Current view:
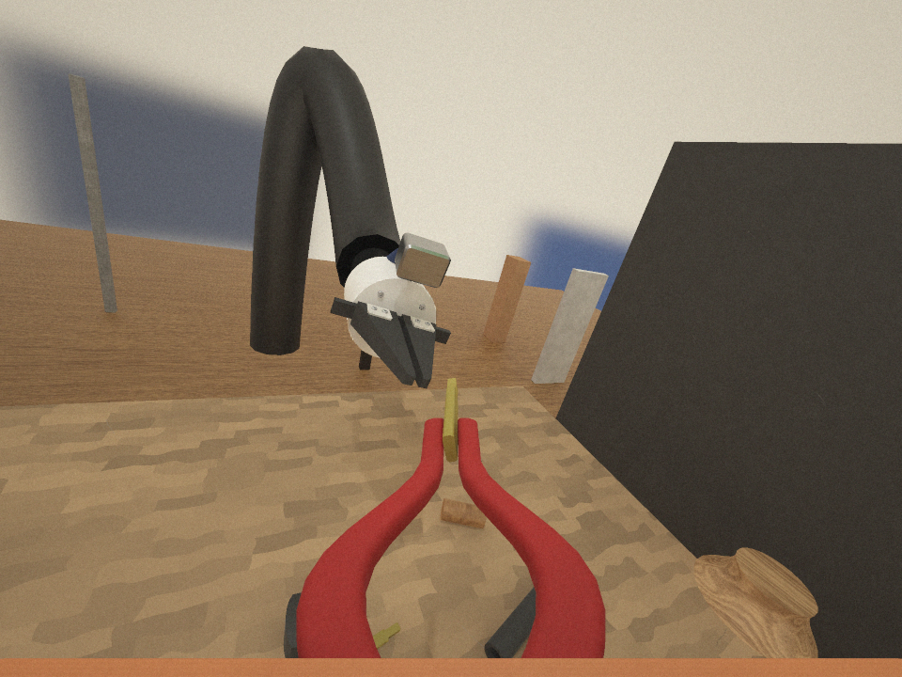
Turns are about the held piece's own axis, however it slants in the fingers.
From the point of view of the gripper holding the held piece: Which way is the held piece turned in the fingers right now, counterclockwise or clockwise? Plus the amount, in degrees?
counterclockwise, 10°
